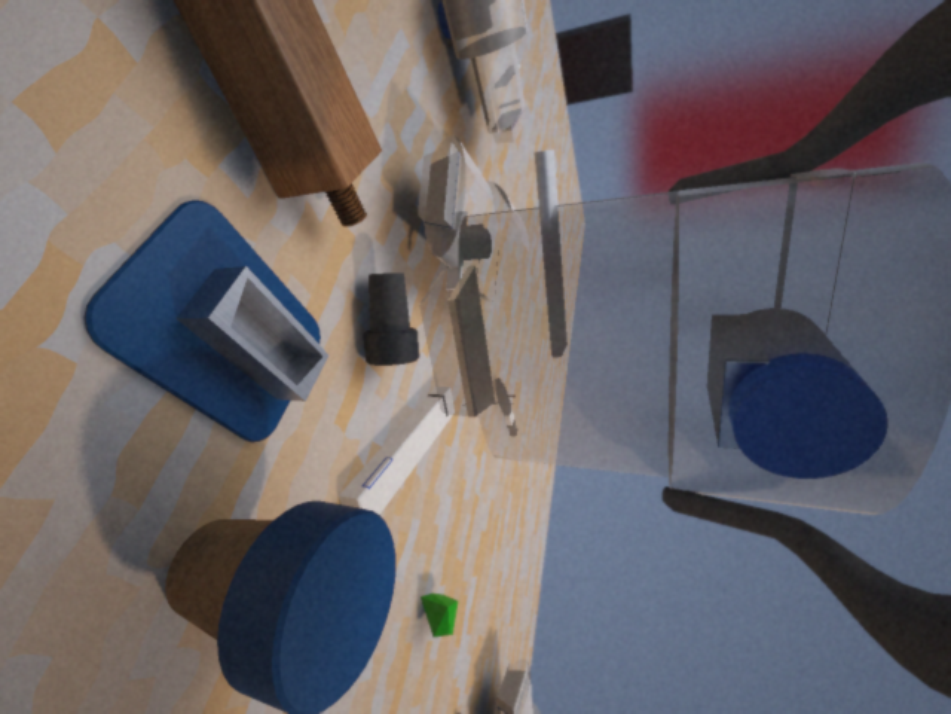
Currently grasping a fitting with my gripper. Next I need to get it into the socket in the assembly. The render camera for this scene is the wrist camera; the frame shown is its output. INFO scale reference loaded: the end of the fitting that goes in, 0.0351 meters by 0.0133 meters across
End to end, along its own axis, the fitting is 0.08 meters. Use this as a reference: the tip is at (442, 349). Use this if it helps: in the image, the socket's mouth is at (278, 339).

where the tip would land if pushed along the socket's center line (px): (273, 346)

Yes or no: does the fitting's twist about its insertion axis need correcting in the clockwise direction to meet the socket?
No

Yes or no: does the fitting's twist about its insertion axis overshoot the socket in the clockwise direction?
Yes

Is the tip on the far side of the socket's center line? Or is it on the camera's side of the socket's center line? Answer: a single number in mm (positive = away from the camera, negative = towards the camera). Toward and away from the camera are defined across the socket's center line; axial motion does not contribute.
-1.6

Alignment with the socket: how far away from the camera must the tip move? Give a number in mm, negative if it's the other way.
1.6
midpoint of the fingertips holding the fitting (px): (668, 346)
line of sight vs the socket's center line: 44°

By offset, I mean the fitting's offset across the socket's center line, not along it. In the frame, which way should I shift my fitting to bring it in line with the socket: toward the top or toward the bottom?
top

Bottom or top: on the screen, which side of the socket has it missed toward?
bottom

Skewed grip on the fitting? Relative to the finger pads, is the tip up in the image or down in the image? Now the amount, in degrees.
0°

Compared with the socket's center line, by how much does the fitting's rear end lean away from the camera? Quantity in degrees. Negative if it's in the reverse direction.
0
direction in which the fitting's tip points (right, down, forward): [-0.92, -0.02, 0.38]

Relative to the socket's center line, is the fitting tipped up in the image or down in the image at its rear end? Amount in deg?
0°
